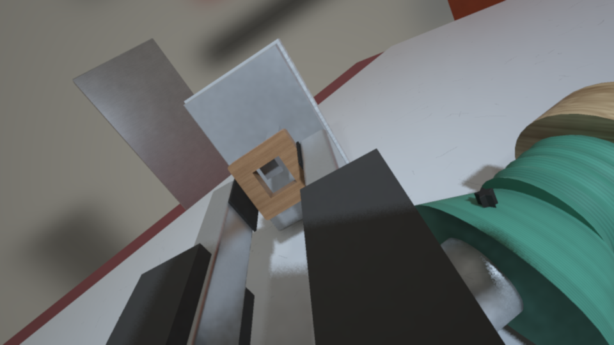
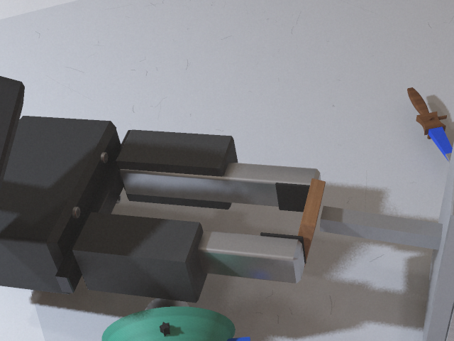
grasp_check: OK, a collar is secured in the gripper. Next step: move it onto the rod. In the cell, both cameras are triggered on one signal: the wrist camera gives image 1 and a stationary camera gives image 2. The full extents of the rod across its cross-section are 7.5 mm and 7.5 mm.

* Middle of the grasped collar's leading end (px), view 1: (276, 173)
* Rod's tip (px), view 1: (270, 168)
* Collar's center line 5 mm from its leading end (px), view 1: (274, 176)
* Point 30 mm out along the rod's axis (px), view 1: (262, 205)
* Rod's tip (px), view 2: (321, 218)
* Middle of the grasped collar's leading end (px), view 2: (315, 224)
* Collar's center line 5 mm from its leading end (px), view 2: (303, 221)
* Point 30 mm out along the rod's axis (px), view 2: (250, 207)
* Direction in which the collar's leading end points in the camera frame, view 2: [0.97, 0.24, -0.09]
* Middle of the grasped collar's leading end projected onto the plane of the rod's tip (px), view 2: (320, 225)
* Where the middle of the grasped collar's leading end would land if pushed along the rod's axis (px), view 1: (277, 170)

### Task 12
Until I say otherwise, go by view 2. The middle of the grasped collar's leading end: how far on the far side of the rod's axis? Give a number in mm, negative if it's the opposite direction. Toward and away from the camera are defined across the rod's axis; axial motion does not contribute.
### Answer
0.6

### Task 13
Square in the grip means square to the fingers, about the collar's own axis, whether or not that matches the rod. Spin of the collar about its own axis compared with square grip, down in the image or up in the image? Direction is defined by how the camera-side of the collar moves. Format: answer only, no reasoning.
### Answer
Up

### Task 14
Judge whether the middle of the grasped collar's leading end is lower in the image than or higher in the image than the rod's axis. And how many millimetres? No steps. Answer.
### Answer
Lower, 3.0 mm

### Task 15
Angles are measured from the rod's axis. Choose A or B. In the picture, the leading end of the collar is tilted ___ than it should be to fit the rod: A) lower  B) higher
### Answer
A

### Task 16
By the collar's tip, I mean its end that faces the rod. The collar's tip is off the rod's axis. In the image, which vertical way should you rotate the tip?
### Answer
Up

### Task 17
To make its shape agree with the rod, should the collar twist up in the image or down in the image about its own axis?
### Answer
Down

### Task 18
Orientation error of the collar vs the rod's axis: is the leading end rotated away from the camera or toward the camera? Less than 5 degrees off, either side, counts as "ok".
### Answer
Away

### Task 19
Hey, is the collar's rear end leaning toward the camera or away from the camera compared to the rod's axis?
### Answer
Toward

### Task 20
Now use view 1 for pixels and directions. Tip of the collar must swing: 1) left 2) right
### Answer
1
